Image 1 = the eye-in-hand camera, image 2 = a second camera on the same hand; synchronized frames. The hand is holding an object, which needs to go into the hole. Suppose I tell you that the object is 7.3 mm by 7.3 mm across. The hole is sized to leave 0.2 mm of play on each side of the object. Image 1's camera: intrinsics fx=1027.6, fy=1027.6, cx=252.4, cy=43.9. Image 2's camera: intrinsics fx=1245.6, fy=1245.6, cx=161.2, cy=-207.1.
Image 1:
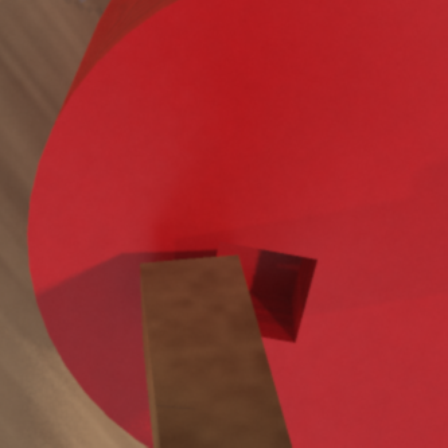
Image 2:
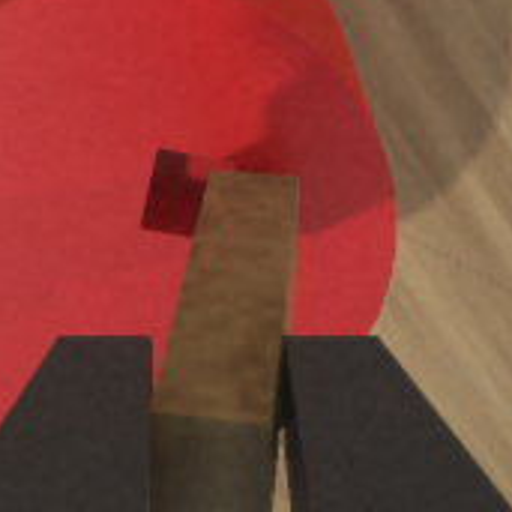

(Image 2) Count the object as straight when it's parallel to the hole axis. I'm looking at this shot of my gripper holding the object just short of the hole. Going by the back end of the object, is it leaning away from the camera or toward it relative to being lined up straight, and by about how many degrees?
Toward the camera, 2°
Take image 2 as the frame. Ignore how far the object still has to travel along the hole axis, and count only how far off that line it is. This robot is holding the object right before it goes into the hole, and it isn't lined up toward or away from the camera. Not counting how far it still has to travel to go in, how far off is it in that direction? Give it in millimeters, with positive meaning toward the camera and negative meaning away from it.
-0.9 mm
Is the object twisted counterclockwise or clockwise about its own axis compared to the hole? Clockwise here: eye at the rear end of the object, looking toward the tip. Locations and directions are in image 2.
Counterclockwise
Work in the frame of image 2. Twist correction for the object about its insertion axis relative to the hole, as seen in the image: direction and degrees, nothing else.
clockwise 12°
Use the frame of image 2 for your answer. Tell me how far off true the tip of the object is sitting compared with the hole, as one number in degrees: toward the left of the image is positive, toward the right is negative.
-8°
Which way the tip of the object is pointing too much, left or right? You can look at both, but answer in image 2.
It points too much to the right.
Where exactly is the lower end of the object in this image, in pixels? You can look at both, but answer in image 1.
[190, 301]
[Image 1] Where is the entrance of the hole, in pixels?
[258, 293]
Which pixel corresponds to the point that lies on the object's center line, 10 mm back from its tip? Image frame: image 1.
[206, 387]
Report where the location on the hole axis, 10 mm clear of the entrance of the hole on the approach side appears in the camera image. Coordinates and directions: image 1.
[260, 374]
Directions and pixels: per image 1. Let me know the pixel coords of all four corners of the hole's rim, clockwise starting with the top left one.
[219, 241], [317, 259], [295, 343], [200, 326]
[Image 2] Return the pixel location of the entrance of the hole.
[192, 196]
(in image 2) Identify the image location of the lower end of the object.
[254, 213]
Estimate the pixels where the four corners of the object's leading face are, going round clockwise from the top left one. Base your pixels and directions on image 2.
[211, 169], [299, 176], [297, 257], [210, 250]
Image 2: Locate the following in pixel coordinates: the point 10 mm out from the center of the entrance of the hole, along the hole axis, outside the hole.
[194, 263]
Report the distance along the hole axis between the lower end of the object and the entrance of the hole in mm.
1.9 mm
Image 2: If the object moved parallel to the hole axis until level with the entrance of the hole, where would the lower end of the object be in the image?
[253, 202]
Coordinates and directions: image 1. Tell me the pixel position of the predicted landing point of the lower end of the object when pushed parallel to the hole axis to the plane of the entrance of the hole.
[191, 287]
